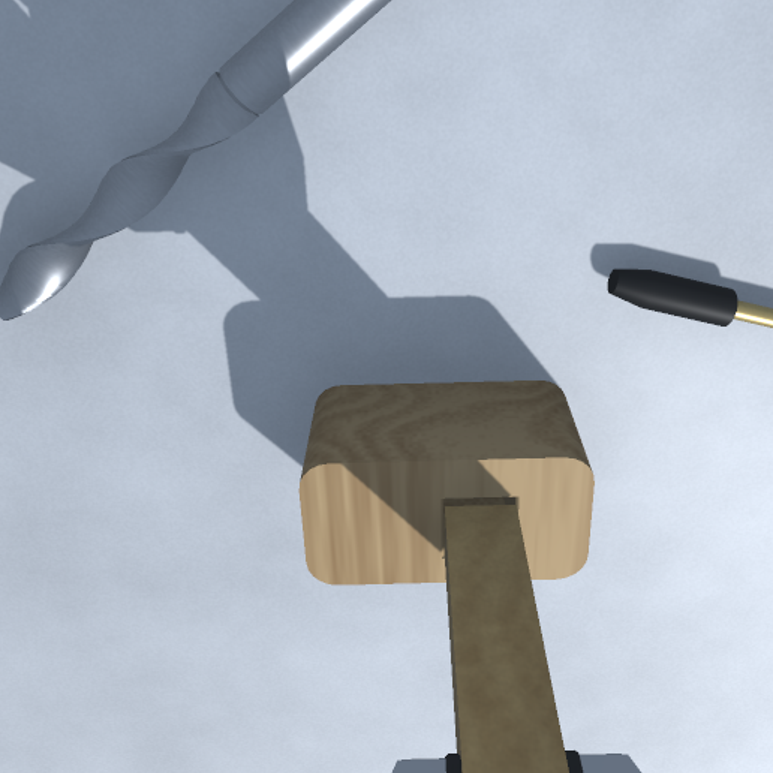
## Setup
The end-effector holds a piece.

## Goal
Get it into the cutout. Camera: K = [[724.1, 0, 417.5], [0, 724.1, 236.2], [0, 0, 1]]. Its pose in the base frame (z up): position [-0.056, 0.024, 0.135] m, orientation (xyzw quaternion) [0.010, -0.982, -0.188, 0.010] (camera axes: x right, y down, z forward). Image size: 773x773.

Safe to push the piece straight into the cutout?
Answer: Yes. It's lined up and straight, so guide it straight in.
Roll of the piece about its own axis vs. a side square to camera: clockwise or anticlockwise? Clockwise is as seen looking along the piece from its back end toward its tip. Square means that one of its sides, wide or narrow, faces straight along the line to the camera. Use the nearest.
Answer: Clockwise
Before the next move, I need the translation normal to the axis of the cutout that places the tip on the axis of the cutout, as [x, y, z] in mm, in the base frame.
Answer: [-0.1, 0.0, 0.0]
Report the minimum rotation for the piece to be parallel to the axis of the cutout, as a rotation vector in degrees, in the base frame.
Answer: [0, 0, 0]
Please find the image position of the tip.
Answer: (480, 533)
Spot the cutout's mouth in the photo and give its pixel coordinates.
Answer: (479, 528)
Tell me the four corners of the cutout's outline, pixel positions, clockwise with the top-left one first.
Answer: (443, 500), (516, 498), (514, 554), (444, 556)
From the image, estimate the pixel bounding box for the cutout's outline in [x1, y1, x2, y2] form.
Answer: [443, 498, 516, 556]
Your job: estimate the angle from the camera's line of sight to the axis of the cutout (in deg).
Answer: 44°
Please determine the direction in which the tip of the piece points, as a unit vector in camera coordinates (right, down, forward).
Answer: [-0.01, -0.37, 0.93]
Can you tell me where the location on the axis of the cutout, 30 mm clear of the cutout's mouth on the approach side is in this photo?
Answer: (498, 672)
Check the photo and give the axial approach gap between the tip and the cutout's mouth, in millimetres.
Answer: 1 mm
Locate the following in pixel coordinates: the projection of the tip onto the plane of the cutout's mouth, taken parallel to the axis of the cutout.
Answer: (479, 528)
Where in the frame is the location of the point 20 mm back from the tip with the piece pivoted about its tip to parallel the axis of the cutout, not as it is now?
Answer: (491, 623)
